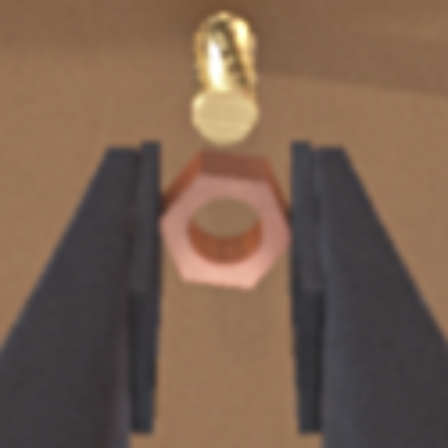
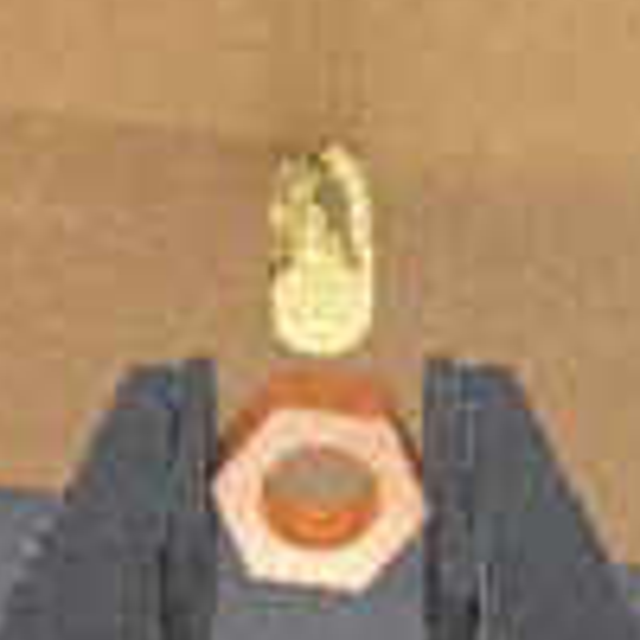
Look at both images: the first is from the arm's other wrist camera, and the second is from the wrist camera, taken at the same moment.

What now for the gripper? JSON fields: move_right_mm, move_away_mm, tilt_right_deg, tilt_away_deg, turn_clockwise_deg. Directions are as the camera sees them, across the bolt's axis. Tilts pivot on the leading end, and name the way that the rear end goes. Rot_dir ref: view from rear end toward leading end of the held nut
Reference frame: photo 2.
{"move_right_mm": 0.1, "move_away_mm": -0.1, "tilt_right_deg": 0, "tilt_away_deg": 0, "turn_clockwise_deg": 0}

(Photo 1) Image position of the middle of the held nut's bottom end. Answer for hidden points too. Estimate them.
(225,203)

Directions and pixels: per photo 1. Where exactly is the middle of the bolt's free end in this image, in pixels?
(224,116)

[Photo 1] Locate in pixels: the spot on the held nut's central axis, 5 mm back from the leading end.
(225,231)

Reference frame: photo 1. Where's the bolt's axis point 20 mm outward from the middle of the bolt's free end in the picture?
(224,218)

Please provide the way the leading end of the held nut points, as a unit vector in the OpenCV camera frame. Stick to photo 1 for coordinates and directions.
[0.00, -0.47, 0.88]

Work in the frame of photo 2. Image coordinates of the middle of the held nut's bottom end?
(320,453)

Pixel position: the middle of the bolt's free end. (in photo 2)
(321,310)

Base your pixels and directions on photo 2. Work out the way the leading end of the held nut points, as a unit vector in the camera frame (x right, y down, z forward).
[0.00, -0.47, 0.88]

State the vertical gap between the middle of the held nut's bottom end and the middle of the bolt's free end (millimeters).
17.6 mm

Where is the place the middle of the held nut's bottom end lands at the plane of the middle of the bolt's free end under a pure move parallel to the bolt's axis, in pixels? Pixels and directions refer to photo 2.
(320,312)

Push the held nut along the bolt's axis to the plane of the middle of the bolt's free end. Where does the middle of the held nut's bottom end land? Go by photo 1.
(225,115)
